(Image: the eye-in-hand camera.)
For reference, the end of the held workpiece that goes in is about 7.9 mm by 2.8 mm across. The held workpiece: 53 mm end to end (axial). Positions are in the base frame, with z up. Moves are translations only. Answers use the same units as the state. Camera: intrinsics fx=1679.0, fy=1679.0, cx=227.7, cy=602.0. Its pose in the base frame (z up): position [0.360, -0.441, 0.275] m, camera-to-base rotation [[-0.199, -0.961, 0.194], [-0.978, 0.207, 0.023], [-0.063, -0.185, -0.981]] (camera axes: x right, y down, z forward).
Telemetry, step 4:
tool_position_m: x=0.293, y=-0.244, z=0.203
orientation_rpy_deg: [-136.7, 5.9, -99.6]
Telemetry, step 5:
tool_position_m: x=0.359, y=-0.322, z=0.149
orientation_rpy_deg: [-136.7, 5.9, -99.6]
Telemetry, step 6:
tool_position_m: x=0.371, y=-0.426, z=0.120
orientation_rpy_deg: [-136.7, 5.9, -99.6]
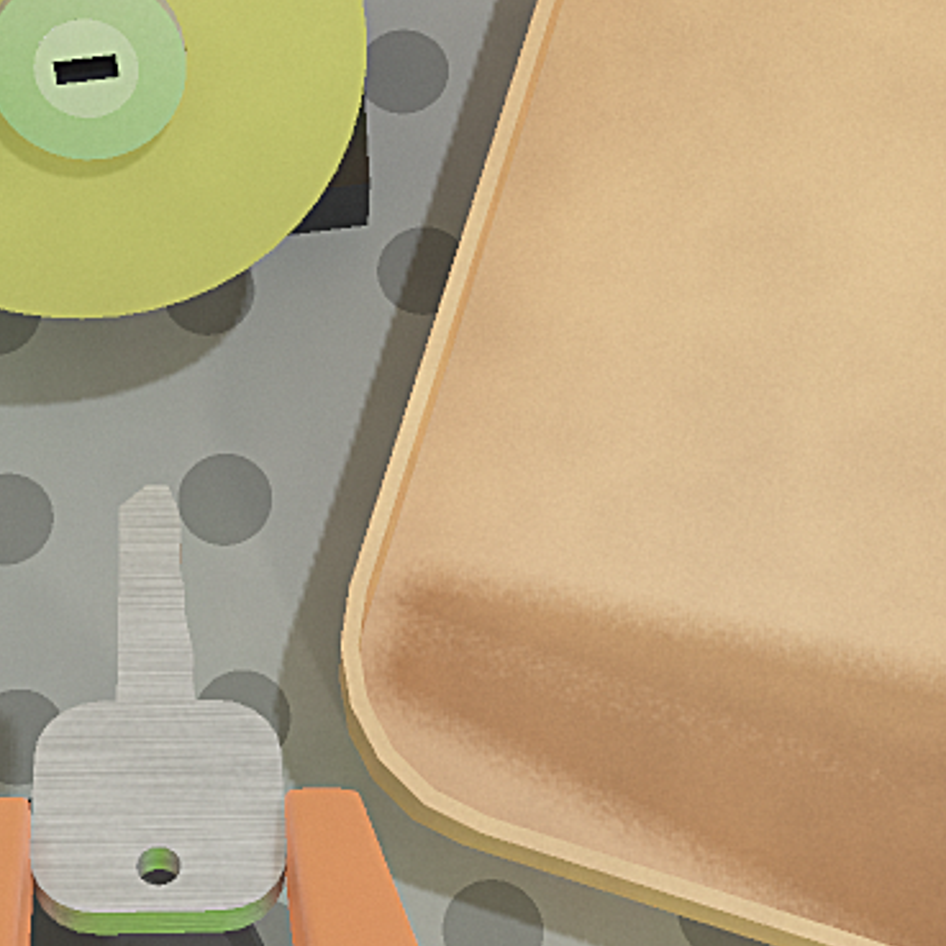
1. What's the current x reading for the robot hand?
0.371
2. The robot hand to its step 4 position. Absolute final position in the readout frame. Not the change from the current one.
x=0.293, y=-0.244, z=0.203
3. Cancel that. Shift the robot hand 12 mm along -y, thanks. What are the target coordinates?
x=0.371, y=-0.438, z=0.120
